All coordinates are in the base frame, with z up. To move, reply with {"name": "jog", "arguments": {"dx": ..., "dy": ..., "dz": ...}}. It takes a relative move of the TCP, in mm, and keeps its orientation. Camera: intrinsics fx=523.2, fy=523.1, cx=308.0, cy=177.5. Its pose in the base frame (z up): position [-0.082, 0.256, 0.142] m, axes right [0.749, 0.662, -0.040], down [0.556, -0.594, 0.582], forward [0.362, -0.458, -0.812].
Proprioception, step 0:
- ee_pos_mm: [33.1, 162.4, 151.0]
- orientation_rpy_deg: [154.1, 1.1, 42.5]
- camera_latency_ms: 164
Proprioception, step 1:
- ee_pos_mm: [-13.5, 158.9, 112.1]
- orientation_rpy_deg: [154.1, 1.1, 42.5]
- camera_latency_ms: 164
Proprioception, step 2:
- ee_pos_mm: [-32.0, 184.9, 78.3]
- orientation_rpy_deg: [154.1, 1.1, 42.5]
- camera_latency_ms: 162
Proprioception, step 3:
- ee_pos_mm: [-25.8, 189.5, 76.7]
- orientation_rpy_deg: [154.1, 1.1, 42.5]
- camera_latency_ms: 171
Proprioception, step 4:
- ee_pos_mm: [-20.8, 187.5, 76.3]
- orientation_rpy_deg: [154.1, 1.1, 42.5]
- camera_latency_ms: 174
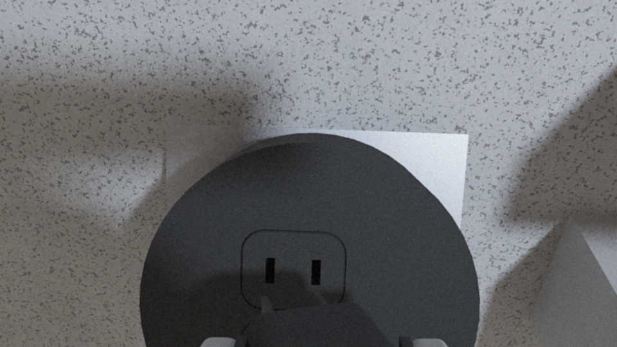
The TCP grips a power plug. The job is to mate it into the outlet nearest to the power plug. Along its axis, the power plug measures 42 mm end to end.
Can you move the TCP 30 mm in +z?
{"name": "jog", "arguments": {"dx": 0.0, "dy": 0.0, "dz": 30.0}}

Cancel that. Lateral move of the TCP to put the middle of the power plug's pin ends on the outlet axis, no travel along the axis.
{"name": "jog", "arguments": {"dx": -1.5, "dy": 1.3, "dz": -0.9}}

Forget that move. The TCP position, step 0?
[33.1, 162.4, 151.0]

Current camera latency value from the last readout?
174 ms
